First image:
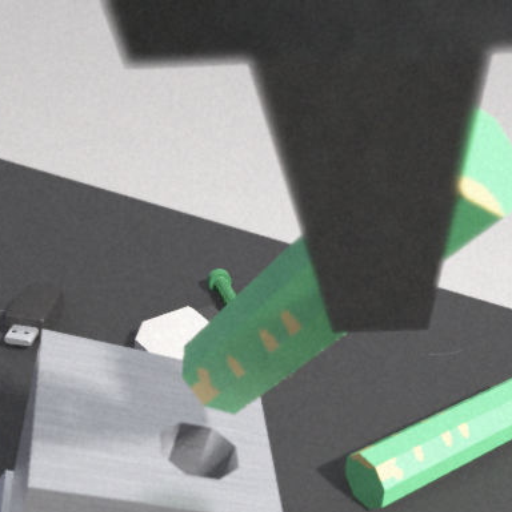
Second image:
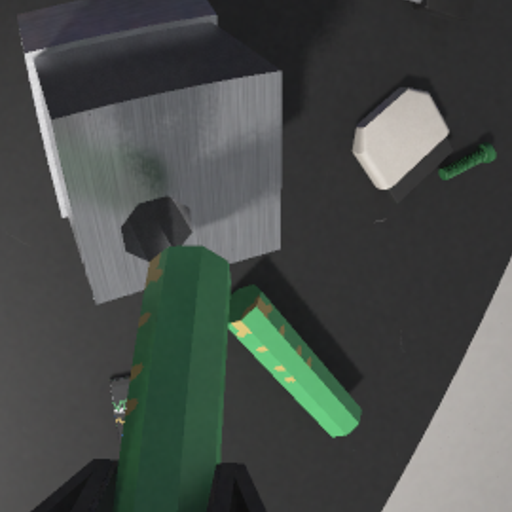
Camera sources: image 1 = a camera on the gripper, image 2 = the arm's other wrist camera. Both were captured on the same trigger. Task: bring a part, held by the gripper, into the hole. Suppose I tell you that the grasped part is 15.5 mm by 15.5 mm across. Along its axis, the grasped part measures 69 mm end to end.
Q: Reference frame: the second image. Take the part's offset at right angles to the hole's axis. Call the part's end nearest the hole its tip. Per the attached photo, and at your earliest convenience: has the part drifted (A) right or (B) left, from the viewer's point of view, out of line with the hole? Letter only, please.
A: A
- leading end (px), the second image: x=190, y=272
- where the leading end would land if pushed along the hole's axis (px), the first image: x=194, y=444
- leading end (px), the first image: x=220, y=373
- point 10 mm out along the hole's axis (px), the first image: x=214, y=412
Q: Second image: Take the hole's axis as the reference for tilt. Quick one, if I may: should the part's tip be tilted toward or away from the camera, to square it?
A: Away
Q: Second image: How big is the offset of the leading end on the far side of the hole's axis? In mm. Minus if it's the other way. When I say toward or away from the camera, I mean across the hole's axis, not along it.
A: -0.5
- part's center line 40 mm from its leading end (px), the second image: x=170, y=466
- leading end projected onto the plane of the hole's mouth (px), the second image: x=163, y=224
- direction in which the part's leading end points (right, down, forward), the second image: [0.00, -0.83, 0.56]
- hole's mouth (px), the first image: x=199, y=450
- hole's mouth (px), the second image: x=157, y=229
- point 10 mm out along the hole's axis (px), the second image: x=170, y=255
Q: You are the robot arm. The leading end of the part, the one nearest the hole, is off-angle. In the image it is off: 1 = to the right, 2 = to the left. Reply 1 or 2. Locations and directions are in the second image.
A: 1
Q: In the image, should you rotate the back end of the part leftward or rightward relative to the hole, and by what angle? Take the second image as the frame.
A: Rightward, 27°
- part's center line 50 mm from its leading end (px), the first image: x=386, y=235
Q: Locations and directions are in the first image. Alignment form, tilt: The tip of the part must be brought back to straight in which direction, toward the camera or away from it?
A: The tip must be brought back 22° toward the camera.
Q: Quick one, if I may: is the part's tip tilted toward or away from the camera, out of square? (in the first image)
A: Away
